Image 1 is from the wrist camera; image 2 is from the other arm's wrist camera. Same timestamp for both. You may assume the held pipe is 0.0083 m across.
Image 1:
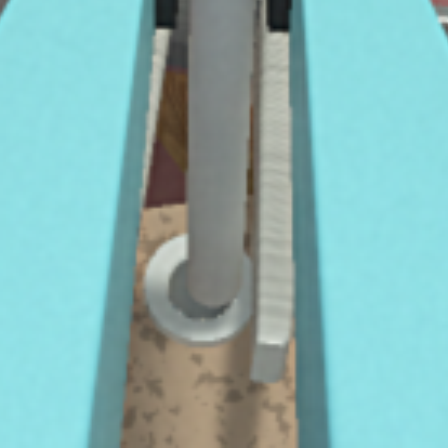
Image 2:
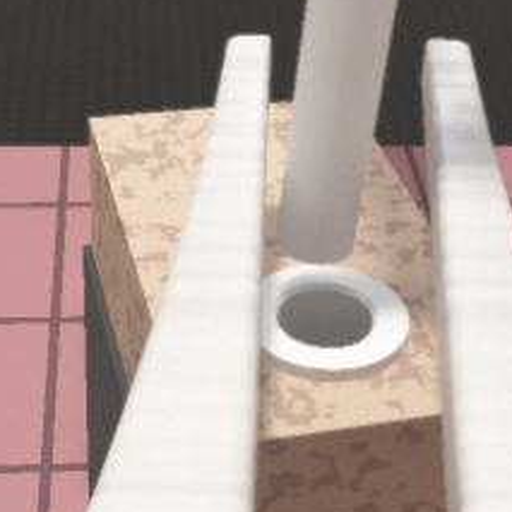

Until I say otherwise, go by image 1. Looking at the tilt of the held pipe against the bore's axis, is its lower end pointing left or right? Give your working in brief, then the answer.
Lower end at (213, 279)
50 mm back along its center line: (221, 45)
If it were straight, that would be at (243, 46)
The difference has a component of 22.0 px left
At about 7.8 px/mm, that's 22.0 / 7.8 = 2.8 mm
Its upper end leans asin(2.8 / 50) = 3° that way, so its lower end points right
Answer: right
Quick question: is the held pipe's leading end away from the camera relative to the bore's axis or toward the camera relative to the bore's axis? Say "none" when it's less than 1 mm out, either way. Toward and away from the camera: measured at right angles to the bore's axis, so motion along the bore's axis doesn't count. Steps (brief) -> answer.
Image 1: lower end at (213, 279), bore at (201, 284)
Image 2: lower end at (314, 241), bore at (325, 314)
Let g be the gap along the axis, d the offset away from image 1's camera, and s the offset to the right in image 1
s ≈ 1.8 mm
In image 1 it looks 0.8 mm out along the axis: 0.54 g + 0.84 d - 0.01 s = 0.8
In image 2 it looks 7.5 mm out along the axis: 0.79 g - 0.61 d - 0.02 s = 7.5
Solving: g = 6.9 mm, d = -3.4 mm
Answer: toward
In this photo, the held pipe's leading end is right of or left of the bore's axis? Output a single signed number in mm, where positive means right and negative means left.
1.8
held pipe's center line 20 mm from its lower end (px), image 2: (340, 74)
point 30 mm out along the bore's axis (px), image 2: (349, 62)
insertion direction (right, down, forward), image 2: [-0.06, 0.84, 0.54]
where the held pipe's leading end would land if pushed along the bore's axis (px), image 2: (309, 294)
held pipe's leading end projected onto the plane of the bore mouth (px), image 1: (210, 306)
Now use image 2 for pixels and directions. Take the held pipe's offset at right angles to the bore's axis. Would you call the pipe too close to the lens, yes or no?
No
